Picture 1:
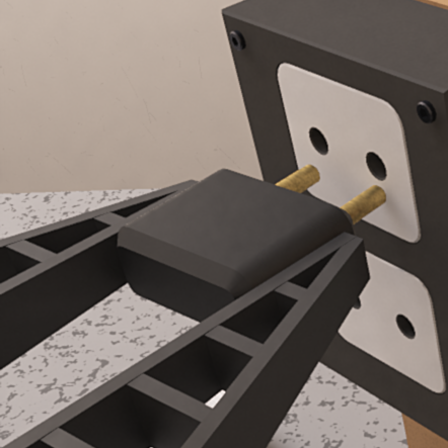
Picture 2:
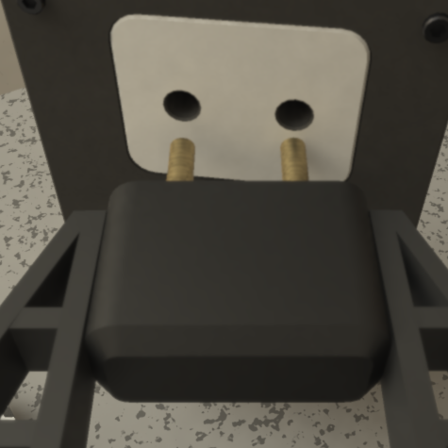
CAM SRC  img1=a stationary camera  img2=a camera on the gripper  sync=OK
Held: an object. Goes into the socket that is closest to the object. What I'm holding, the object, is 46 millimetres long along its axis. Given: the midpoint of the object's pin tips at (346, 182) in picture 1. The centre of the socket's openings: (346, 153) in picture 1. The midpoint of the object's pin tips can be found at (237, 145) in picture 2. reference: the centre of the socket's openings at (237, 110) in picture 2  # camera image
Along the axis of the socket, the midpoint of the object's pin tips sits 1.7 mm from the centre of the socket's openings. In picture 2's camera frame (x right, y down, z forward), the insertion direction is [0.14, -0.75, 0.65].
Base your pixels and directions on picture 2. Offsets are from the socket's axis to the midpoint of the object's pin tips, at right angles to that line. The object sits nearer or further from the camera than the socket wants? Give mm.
Further, 6 mm.
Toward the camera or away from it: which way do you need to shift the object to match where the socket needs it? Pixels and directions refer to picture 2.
Toward
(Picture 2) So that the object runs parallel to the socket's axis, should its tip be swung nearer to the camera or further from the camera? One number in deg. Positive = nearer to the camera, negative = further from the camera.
2
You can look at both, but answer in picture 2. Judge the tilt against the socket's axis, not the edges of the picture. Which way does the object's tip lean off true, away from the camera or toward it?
Away
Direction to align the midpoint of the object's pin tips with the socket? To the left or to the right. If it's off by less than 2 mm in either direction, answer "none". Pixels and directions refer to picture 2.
none
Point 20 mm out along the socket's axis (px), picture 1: (269, 193)
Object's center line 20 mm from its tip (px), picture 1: (278, 227)
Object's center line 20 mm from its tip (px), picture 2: (237, 230)
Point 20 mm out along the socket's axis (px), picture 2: (219, 193)
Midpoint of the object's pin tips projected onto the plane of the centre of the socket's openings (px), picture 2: (239, 139)
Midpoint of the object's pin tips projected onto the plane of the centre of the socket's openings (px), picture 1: (352, 179)
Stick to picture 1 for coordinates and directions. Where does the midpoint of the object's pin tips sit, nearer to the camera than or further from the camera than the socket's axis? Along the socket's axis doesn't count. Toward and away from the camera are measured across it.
Further
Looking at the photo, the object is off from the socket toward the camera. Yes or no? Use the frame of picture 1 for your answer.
No
